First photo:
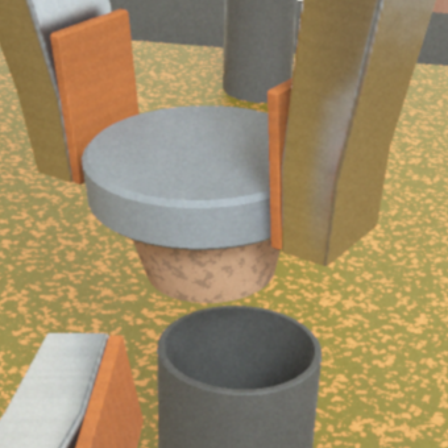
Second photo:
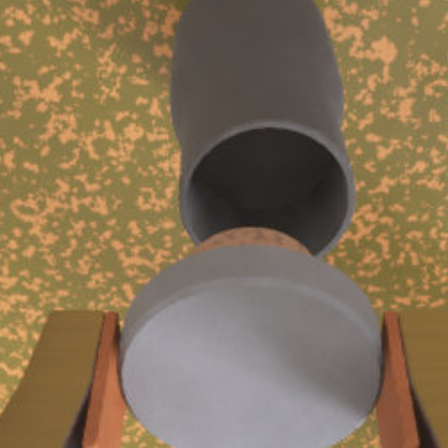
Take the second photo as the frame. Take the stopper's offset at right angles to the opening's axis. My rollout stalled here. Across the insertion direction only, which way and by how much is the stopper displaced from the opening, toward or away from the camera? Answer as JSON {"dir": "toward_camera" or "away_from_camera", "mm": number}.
{"dir": "away_from_camera", "mm": 5.2}

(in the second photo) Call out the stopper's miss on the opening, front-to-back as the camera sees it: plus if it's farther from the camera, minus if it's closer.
+5.2 mm

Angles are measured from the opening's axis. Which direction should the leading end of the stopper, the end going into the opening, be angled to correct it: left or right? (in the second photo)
left

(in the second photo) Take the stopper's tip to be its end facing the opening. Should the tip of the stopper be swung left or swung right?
It should be swung left.

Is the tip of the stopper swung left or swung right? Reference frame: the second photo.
It's swung right.

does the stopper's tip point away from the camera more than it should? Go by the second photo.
no

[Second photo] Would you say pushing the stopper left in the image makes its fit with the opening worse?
Yes
